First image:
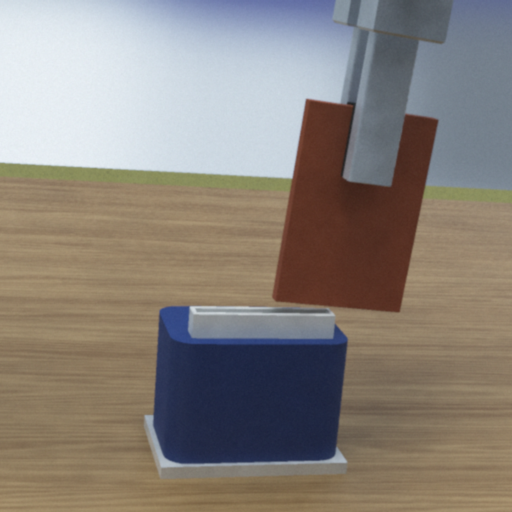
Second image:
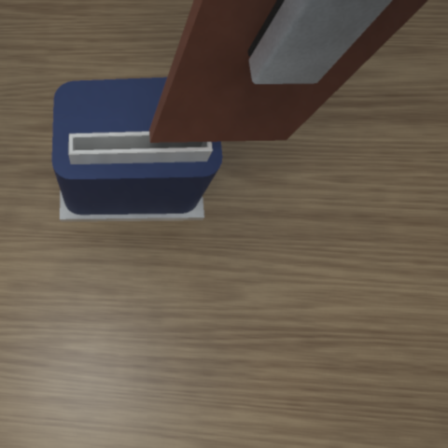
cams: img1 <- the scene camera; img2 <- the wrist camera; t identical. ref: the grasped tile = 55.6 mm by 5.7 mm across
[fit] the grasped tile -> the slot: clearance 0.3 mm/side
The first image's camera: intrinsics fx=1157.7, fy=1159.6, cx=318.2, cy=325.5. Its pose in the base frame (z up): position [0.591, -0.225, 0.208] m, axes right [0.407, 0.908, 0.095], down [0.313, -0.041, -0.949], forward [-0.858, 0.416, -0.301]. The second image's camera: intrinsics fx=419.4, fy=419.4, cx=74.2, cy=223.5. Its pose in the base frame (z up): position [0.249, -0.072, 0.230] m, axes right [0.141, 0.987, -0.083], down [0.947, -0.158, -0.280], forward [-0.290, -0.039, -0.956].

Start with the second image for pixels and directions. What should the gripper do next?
Swing the grasped tile's upper end 4° left, pivoting on its leading end. Move the grasped tile 30 mm left and 11 mm towards the camera. Then slide it straight in.

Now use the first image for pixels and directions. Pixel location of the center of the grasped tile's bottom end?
(336, 305)

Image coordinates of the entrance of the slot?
(263, 310)

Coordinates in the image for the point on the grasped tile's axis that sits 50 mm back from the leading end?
(358, 188)

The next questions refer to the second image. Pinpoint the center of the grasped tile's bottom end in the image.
(217, 135)

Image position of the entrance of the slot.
(139, 141)

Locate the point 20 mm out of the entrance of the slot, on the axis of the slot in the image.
(142, 116)

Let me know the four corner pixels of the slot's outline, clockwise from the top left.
(72, 137), (206, 133), (207, 146), (72, 150)

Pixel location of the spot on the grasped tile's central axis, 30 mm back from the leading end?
(246, 92)

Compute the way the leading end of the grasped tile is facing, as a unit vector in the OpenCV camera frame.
[0.00, 0.29, 0.96]

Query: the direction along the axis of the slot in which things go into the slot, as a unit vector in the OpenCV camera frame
[0.08, 0.28, 0.96]

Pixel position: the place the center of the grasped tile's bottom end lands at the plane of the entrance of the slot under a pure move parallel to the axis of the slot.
(215, 138)

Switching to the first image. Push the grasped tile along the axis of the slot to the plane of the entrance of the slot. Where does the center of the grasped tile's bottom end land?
(336, 311)
